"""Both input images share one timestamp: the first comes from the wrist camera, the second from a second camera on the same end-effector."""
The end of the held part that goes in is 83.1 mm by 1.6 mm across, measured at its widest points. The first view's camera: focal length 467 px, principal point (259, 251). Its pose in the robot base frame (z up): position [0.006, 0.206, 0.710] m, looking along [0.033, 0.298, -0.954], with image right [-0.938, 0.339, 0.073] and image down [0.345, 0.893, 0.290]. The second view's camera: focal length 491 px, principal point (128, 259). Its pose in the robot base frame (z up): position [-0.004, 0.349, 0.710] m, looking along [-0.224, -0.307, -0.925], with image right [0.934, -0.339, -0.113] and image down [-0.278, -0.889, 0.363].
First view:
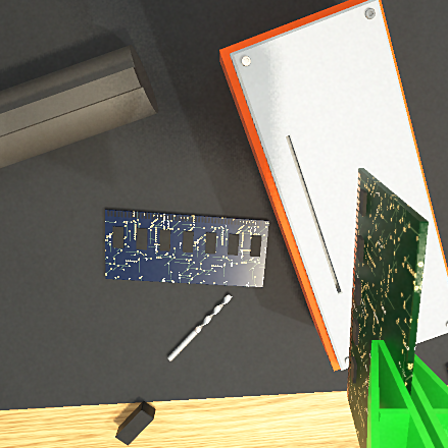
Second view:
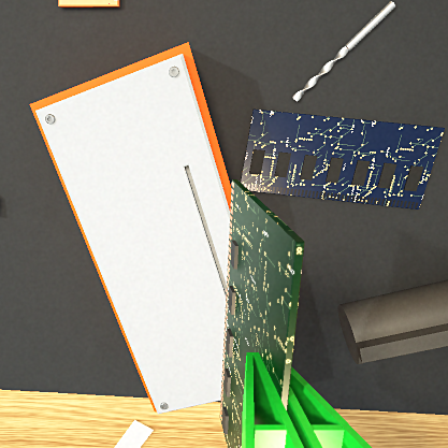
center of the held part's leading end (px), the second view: (227, 308)

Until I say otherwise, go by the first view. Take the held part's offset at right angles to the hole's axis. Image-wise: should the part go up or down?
Up

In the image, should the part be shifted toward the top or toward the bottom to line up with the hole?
Toward the top
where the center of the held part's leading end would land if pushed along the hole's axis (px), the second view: (215, 234)

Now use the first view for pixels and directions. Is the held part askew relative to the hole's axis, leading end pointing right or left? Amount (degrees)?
right, 5 degrees
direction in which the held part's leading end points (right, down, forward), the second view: [0.02, -0.33, 0.94]
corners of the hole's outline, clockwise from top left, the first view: (286, 139), (290, 138), (340, 289), (337, 290)
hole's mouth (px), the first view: (315, 218)
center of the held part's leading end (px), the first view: (354, 291)
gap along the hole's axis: 75.2 mm
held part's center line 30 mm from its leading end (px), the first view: (373, 335)

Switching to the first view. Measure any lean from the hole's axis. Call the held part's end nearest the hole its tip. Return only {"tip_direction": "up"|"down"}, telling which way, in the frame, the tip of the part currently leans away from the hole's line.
{"tip_direction": "up"}

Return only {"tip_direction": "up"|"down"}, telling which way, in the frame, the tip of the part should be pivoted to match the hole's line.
{"tip_direction": "down"}

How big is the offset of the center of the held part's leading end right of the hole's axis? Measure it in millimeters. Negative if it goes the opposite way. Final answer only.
-0.6

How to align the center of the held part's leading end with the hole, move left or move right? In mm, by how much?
right, 0.6 mm

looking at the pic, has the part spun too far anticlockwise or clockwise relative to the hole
clockwise
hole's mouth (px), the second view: (213, 250)
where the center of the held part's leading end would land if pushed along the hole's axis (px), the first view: (313, 234)
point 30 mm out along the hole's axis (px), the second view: (216, 275)
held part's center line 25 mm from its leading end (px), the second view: (243, 346)
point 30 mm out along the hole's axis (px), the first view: (328, 234)
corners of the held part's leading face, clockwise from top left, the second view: (231, 185), (236, 185), (224, 411), (219, 411)
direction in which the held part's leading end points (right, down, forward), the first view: [0.02, -0.33, 0.94]
